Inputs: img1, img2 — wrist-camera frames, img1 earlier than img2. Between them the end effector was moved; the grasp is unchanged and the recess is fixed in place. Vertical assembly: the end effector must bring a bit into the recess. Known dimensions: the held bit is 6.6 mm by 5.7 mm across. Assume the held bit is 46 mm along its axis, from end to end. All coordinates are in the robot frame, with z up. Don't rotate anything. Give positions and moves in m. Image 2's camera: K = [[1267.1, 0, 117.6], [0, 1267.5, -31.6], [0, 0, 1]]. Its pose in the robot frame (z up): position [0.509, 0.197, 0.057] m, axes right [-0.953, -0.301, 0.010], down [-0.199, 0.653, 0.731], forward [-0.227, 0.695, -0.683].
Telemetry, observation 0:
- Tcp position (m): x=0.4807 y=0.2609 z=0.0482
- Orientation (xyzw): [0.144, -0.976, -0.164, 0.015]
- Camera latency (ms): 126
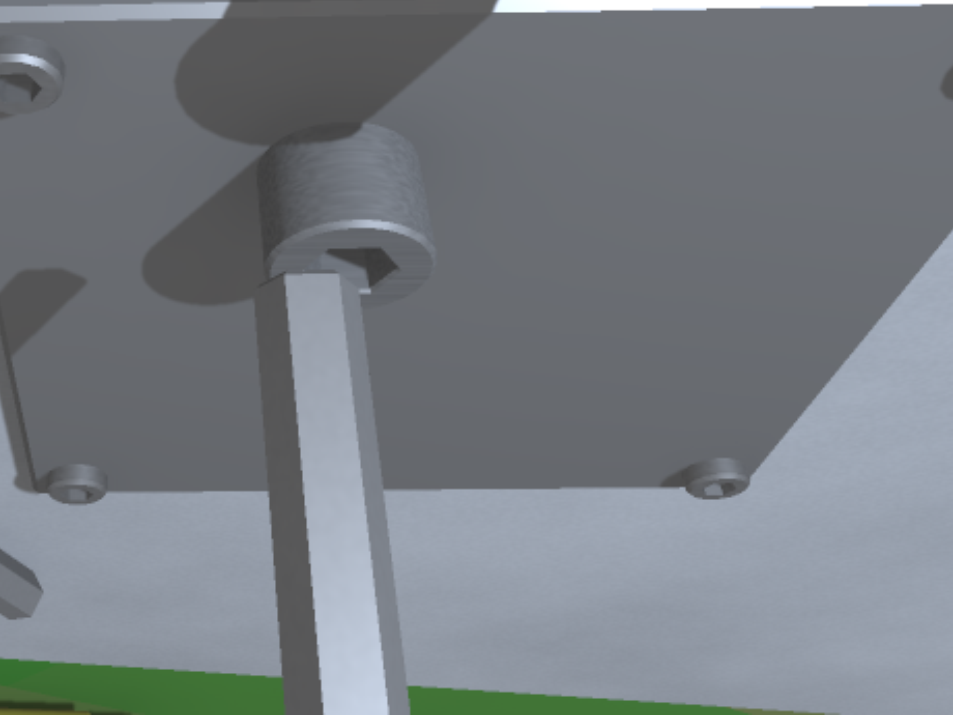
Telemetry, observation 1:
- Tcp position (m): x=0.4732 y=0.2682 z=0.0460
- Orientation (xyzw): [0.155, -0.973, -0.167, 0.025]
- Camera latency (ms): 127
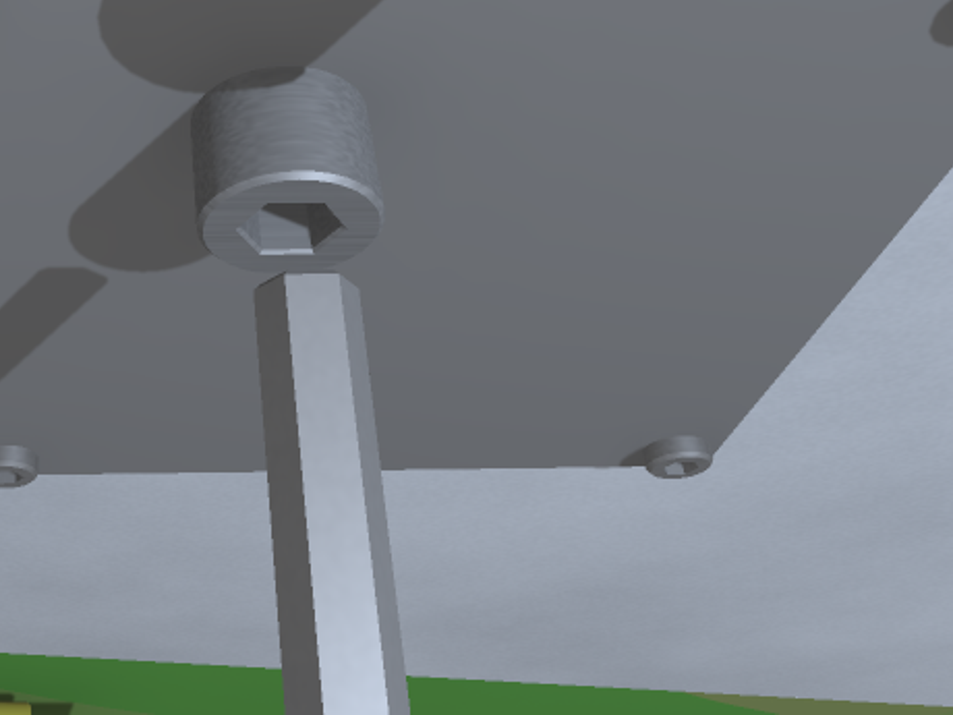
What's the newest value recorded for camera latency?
127 ms
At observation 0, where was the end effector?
x=0.4807 y=0.2609 z=0.0482
